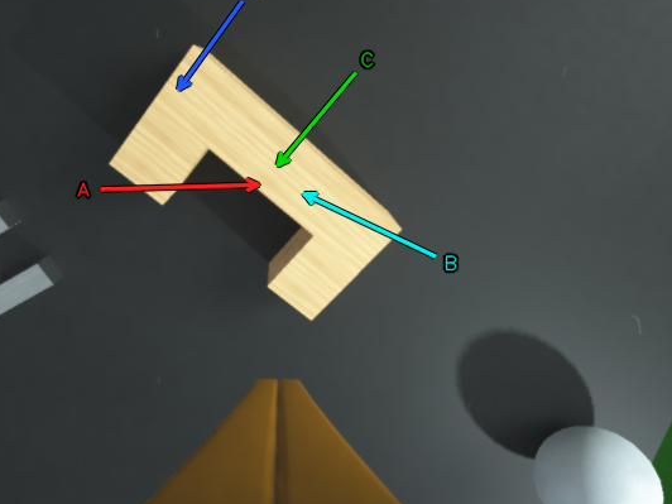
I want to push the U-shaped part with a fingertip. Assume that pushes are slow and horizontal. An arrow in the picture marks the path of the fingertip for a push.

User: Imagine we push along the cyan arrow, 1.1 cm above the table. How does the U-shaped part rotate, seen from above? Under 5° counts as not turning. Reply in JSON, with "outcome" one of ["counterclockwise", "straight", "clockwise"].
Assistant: {"outcome": "straight"}
